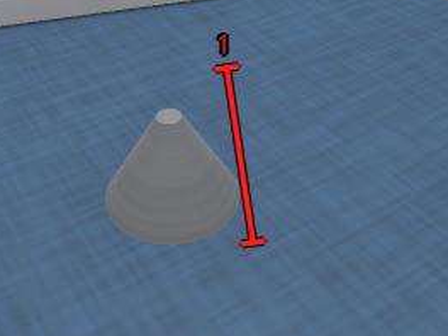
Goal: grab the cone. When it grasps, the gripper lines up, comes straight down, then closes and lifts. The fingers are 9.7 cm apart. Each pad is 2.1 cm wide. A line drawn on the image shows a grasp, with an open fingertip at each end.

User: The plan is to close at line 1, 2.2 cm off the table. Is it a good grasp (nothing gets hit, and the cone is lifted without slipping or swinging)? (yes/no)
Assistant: no
